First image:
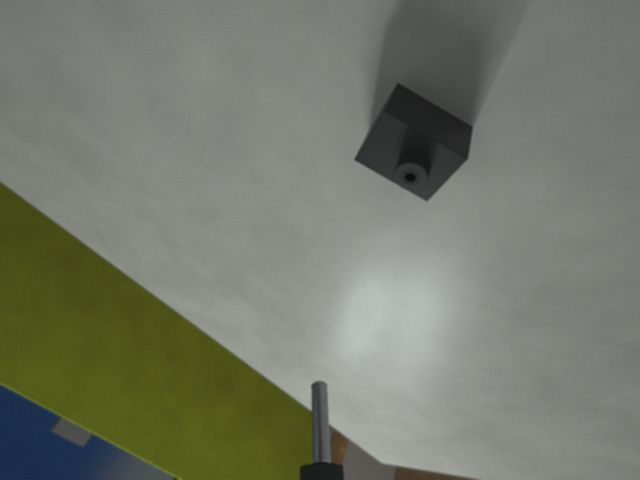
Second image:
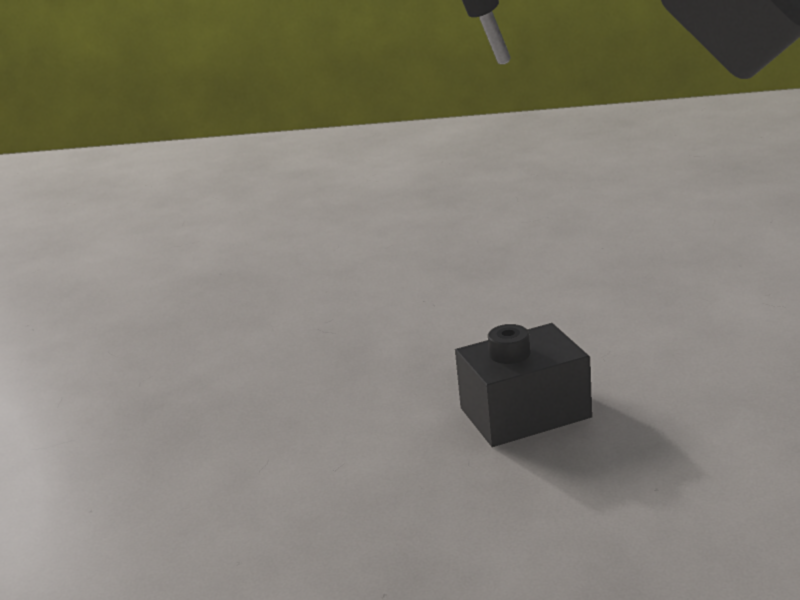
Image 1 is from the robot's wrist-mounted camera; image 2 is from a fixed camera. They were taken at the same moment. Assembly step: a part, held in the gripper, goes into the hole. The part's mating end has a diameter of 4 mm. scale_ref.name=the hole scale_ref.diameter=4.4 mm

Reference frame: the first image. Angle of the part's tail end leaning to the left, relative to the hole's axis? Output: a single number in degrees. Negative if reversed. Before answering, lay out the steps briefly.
Tip at [319, 382]
10 mm back along its center line: [320, 426]
If it were straight, that would be at [304, 423]
The difference has a component of 16.1 px to the right
At about 4.4 px/mm, that's 16.1 / 4.4 = 3.7 mm
Its tail end leans asin(3.7 / 10) = 22° that way, so its tip points to the left
So: -22
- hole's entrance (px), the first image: [410, 177]
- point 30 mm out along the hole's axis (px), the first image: [393, 229]
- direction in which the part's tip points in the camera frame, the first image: [-0.02, -0.77, 0.64]
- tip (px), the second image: [505, 61]
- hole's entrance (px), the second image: [508, 333]
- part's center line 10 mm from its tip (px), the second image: [493, 32]
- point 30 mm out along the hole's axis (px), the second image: [502, 249]
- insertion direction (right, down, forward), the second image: [0.11, 0.89, 0.44]
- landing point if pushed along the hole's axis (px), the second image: [522, 326]
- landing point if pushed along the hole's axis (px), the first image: [394, 172]
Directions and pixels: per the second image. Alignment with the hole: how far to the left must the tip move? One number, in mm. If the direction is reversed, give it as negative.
+4.7
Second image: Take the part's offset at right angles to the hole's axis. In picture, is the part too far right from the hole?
Yes
